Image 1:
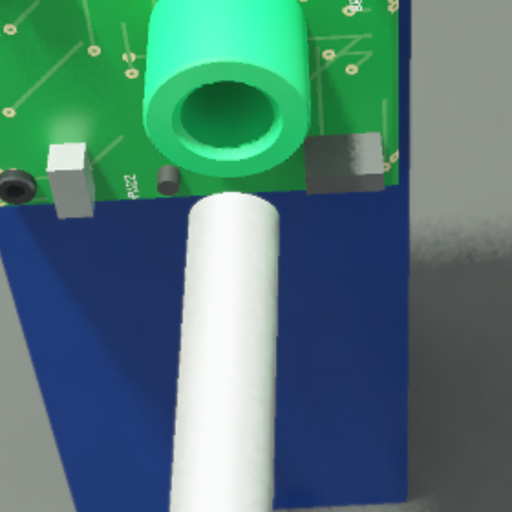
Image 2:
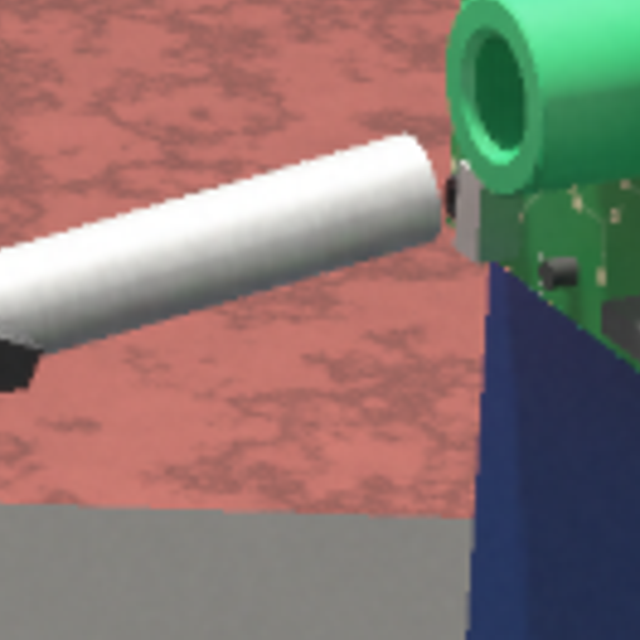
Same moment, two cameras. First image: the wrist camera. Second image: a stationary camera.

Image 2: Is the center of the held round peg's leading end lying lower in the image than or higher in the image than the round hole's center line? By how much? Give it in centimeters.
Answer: Lower, 0.78 cm

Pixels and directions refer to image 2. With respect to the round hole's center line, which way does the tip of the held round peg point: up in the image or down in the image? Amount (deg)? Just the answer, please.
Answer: Up, 7°

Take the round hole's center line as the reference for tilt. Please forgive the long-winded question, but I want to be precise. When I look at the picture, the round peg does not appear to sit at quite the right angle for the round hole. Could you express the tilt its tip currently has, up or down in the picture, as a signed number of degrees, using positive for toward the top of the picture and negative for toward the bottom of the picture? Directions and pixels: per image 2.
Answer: +7°

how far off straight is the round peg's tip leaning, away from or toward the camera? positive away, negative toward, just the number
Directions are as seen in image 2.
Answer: -6°

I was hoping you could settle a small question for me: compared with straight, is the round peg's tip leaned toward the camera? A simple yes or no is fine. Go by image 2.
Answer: Yes

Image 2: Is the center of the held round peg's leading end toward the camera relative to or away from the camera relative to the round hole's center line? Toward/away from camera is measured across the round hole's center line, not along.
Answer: Away

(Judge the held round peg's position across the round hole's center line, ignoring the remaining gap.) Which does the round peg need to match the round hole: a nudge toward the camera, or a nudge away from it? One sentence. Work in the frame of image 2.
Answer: It needs a nudge toward the camera.

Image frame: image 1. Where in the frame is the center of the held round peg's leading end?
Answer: [234, 218]

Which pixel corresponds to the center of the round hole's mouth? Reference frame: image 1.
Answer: [227, 121]

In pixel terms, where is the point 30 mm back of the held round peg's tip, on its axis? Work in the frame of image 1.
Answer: [224, 449]

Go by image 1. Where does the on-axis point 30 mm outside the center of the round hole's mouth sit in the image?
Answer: [225, 318]

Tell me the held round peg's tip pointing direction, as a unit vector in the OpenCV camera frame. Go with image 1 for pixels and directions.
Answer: [0.01, -0.81, 0.59]

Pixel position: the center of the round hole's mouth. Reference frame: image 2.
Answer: [493, 95]

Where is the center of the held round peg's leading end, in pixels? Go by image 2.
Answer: [417, 188]

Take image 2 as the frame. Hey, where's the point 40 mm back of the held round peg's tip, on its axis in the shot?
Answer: [40, 298]

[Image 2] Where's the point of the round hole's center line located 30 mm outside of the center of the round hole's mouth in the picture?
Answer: [217, 136]

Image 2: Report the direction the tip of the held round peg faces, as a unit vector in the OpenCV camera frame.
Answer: [0.90, -0.29, 0.32]

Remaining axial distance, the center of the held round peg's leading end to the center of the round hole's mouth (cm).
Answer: 0.80 cm

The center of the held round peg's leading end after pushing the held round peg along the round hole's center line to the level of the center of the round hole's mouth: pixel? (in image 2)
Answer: [489, 177]

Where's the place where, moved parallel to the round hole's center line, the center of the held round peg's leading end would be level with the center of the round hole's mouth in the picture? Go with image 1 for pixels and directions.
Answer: [234, 170]

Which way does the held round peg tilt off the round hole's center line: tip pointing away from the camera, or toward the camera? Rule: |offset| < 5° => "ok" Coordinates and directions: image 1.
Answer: Toward
